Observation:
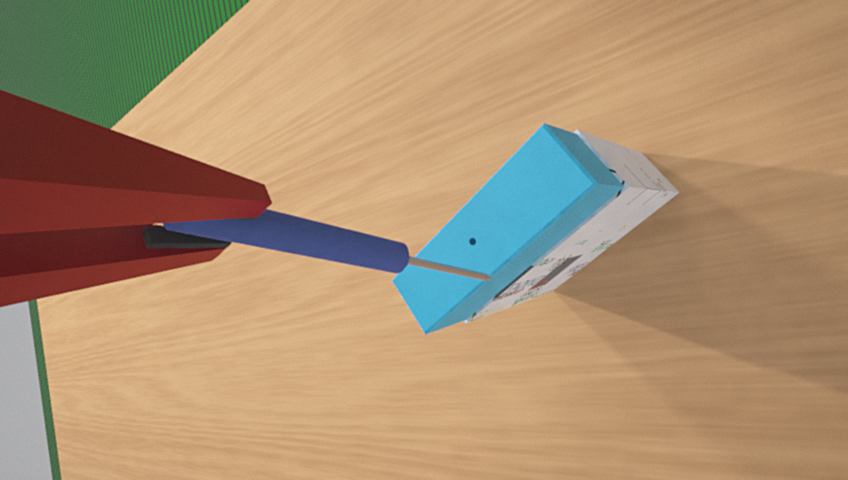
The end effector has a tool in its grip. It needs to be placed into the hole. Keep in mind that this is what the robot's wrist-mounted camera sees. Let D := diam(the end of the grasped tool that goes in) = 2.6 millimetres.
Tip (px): [492, 278]
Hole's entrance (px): [472, 241]
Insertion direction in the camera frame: [0.60, -0.06, 0.80]
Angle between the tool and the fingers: 18.9°
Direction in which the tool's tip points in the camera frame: [0.74, 0.20, 0.64]
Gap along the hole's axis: 6.2 mm
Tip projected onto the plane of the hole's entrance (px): [500, 276]
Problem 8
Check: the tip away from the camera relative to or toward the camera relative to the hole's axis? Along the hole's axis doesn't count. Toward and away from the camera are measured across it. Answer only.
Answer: Toward
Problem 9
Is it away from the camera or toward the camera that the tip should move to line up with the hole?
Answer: Away
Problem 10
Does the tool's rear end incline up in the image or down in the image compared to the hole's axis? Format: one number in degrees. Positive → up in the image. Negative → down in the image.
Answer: 16.6
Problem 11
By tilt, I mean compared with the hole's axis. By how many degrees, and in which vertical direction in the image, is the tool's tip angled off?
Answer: 16.6° down
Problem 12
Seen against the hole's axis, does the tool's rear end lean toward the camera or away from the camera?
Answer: Away
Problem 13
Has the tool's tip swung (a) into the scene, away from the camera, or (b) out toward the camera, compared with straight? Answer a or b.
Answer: b
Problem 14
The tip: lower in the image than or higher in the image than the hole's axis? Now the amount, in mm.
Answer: 14.1 mm lower
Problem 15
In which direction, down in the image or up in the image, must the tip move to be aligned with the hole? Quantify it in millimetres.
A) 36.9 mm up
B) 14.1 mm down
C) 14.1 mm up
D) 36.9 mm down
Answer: C
